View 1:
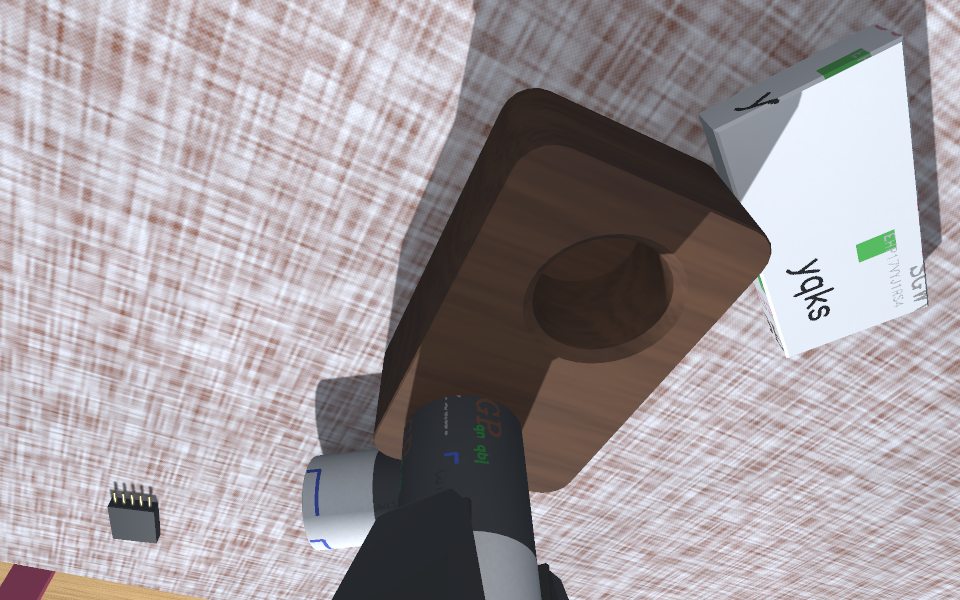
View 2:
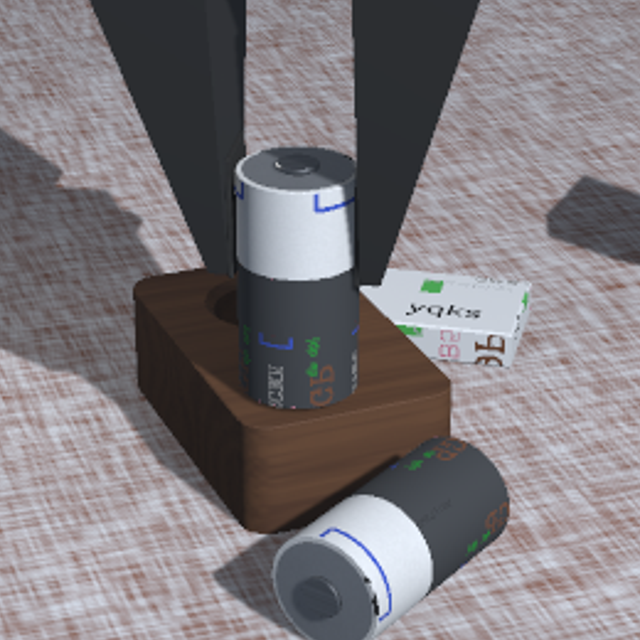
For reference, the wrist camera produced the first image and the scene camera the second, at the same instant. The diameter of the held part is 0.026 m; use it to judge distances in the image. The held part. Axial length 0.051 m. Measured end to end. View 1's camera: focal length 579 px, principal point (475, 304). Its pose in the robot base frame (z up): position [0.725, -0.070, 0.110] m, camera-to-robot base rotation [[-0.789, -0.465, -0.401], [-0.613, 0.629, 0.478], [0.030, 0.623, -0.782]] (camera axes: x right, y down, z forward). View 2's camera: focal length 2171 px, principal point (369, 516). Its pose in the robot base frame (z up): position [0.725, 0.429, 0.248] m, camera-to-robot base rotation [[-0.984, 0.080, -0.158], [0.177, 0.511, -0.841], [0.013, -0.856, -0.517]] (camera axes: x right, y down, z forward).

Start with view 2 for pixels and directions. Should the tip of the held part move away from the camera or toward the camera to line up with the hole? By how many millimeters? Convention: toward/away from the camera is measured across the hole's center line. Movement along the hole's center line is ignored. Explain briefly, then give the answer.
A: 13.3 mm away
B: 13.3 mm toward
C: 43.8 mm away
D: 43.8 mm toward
View 2: tip at (298, 382), hole at (269, 300)
View 1: tip at (462, 434), hole at (604, 304)
Let g be the gap along the axis, d the offset away from view 2's camera, and s the offset to the right in view 2
s ≈ 6.6 mm
In view 2 it looks -17.8 mm out along the axis: 0.9 g + 0.43 d = -17.8
In view 1 it looks -37.8 mm across the axis (right is positive): 0.92 d + 0.38 s = -37.8
Solving: g = 1.2 mm, d = -43.8 mm
Final answer: C
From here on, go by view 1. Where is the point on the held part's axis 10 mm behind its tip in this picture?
(463, 472)
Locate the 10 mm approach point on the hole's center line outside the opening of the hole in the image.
(616, 340)
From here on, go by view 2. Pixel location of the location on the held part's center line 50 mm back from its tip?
(298, 167)
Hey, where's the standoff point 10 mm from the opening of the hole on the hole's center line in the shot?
(268, 261)
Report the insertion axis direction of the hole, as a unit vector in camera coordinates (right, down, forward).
[-0.01, 0.86, 0.52]
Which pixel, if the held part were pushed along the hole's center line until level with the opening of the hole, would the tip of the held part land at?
(298, 386)
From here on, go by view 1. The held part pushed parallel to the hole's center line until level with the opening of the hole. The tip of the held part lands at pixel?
(462, 430)
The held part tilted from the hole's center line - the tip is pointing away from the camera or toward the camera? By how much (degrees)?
0 deg
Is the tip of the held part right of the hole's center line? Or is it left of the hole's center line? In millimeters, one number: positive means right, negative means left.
-31.8
